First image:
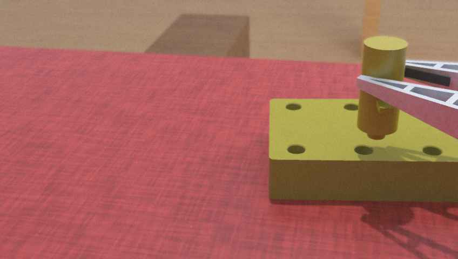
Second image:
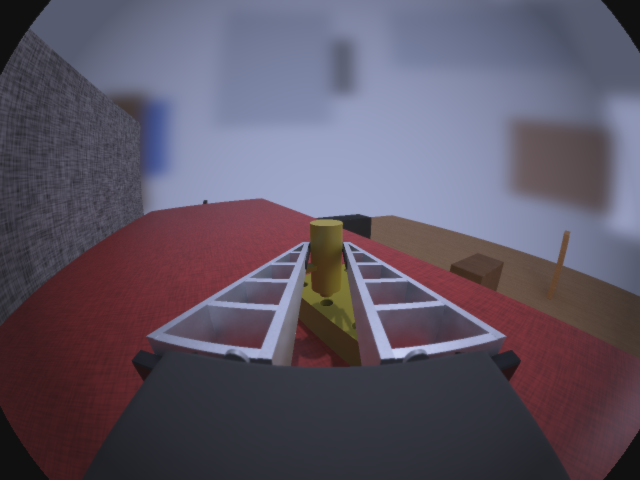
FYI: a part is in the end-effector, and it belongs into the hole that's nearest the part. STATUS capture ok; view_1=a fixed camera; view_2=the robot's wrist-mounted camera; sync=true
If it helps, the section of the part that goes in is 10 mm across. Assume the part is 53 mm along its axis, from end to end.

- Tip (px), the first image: [376, 135]
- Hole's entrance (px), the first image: [363, 149]
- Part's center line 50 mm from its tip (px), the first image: [385, 49]
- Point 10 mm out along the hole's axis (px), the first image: [365, 134]
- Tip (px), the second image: [326, 294]
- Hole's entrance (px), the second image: [326, 302]
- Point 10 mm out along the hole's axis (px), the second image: [326, 291]
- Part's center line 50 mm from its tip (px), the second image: [326, 227]
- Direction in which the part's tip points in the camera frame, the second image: [0.00, 0.96, 0.28]
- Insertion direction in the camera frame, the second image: [0.00, 0.96, 0.28]
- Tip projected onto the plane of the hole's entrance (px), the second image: [326, 306]
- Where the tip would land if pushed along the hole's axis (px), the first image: [374, 153]

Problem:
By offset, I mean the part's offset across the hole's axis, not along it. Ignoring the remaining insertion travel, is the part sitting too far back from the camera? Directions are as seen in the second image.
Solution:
No.

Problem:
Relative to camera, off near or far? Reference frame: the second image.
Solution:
Near
